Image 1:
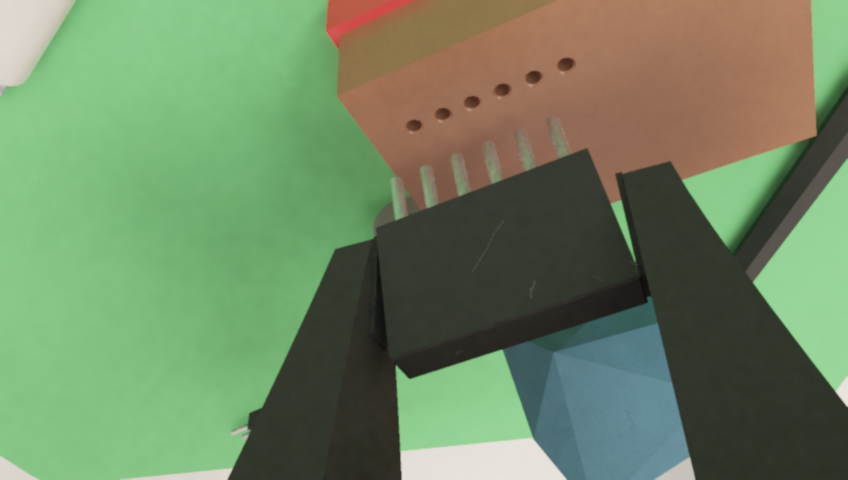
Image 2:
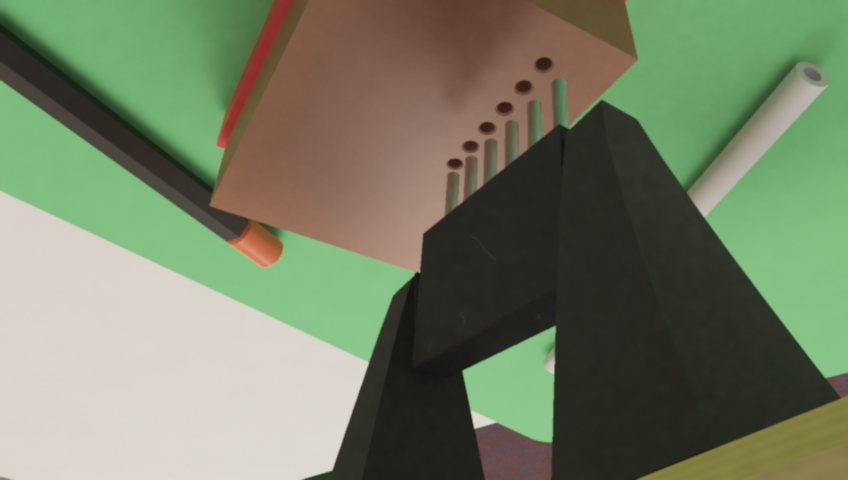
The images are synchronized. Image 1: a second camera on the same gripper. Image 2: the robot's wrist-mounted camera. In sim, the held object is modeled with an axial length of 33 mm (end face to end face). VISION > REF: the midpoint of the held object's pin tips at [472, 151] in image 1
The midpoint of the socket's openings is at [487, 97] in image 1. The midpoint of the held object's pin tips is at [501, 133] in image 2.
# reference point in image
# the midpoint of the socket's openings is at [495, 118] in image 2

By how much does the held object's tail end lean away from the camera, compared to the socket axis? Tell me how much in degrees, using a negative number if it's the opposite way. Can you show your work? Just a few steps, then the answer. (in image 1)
If it were straight, the held object would be seen about 44° from end-on
It's seen about 43° from end-on
Its tail end leans 44 - 43 = 1° towards the camera, so its leading end points away from the camera
So: -1
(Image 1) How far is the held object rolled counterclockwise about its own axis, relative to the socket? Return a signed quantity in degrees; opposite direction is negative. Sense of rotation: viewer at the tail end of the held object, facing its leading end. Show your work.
Across its leading end, its midline runs from [392, 182] to [556, 118]
Matched to the socket, that would run from [394, 185] to [554, 115]
So it's rolled about 3° clockwise
So: -3
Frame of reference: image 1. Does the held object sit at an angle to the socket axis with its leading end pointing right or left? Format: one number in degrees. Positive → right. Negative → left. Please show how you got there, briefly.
Leading end at [472, 151]
30 mm back along its center line: [512, 312]
If it were straight, that would be at [495, 317]
The difference has a component of 17.6 px right
At about 8.07 px/mm, that's 17.6 / 8.07 = 2.2 mm
Its tail end leans asin(2.2 / 30) = 4° that way, so its leading end points left
So: -4
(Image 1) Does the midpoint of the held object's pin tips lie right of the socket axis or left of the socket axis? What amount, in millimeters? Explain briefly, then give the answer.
Leading end at [472, 151], socket at [487, 97]
Gap along the axis ≈ 8.0 mm
Pushed straight in, it lands at [467, 117]
Its miss has a component of 22.7 px left
Scale that way ≈ 6.37 px/mm
Offset = 22.7 / 6.37 = 3.6 mm
So: 3.6 mm left
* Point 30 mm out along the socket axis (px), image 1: [513, 247]
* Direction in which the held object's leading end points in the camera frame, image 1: [-0.12, -0.75, 0.65]
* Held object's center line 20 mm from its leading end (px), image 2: [499, 249]
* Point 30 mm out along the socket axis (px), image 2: [502, 276]
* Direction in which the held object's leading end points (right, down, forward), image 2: [0.07, -0.85, 0.52]
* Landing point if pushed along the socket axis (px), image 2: [499, 96]
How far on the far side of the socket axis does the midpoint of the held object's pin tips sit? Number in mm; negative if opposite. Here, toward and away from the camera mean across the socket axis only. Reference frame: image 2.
-4.8
